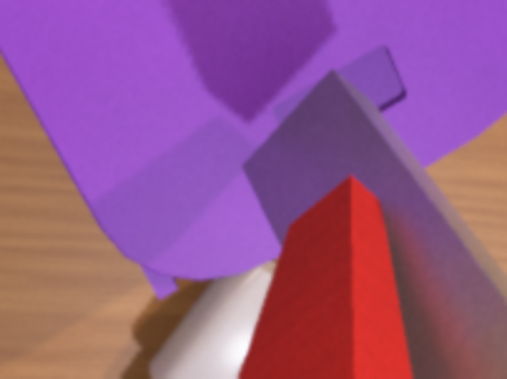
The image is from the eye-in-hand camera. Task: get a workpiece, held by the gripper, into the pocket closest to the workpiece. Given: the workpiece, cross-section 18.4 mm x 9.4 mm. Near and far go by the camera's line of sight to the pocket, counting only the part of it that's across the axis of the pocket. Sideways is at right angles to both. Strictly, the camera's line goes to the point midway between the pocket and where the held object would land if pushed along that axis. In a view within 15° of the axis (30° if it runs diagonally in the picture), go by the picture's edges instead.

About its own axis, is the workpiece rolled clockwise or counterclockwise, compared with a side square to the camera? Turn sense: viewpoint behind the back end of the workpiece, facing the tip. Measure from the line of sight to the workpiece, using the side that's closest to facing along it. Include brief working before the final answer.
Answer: Across its tip, its midline runs from (263, 184) to (353, 85)
Square to the camera, that would run from (253, 173) to (363, 97)
So it's rolled about 15° counterclockwise
=> Counterclockwise

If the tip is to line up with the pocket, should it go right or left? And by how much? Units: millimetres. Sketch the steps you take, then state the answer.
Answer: Tip at (308, 134), pocket at (341, 102)
Gap along the axis ≈ 7.8 mm
Pushed straight in, it lands at (292, 109)
Its miss has a component of 44.2 px left
Scale that way ≈ 6.92 px/mm
Offset = 44.2 / 6.92 = 6.4 mm
=> Right, 6.4 mm

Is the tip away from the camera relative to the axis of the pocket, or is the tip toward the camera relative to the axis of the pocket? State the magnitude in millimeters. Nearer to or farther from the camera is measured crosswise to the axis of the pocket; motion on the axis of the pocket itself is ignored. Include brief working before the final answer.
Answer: Tip at (308, 134), pocket at (341, 102)
Gap along the axis ≈ 7.8 mm
Pushed straight in, it lands at (292, 109)
Its miss has a component of 23.1 px toward the camera
Scale that way ≈ 5.77 px/mm
Offset = 23.1 / 5.77 = 4.0 mm
=> Toward, 4.0 mm

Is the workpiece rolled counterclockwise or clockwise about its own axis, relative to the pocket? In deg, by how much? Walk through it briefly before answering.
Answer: Across its tip, its midline runs from (263, 184) to (353, 85)
Matched to the pocket, that would run from (250, 168) to (365, 101)
So it's rolled about 21° counterclockwise
=> Counterclockwise, 21°

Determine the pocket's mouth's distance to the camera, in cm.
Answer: 18.1 cm

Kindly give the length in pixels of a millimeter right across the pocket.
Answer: 6.8

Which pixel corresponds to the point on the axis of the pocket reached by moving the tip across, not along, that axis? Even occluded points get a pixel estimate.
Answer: (359, 127)
